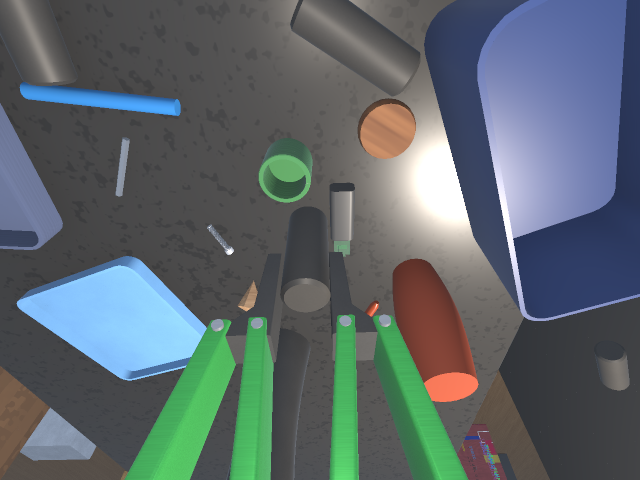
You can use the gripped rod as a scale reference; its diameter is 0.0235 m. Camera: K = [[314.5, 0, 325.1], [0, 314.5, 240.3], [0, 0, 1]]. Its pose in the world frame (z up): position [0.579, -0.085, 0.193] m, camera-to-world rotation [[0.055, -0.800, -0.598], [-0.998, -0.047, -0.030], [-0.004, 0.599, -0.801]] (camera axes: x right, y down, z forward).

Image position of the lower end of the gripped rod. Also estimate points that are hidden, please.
(308, 220)

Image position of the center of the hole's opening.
(284, 179)

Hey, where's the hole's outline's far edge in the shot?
(282, 198)

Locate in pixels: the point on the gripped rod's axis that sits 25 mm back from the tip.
(307, 246)

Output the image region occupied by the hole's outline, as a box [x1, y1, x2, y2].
[263, 159, 305, 198]

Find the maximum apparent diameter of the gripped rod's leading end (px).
32

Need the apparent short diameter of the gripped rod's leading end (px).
26

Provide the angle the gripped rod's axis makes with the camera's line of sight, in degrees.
35

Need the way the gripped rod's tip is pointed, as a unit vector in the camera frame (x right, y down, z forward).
[-0.02, -0.63, 0.78]

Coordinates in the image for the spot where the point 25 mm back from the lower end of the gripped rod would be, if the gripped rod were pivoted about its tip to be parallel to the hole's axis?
(306, 245)

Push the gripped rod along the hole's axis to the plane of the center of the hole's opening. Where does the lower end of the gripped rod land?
(308, 218)

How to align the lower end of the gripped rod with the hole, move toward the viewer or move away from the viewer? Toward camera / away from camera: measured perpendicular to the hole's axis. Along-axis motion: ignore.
Toward

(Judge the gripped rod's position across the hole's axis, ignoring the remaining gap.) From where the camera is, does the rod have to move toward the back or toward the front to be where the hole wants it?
front

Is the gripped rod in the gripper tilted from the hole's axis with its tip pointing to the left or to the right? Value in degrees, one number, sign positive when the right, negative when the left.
-2

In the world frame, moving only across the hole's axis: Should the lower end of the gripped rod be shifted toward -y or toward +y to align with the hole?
+y

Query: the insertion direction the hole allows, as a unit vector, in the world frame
[0.00, 0.00, -1.00]

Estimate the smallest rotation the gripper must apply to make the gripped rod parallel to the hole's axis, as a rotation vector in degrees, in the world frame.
[-1, 2, 0]

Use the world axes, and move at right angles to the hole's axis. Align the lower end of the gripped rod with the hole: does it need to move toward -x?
No

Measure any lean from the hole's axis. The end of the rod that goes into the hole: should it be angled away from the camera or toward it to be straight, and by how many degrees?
Away from the camera, 2°

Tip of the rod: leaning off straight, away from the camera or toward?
Toward

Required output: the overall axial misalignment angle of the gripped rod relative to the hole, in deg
3
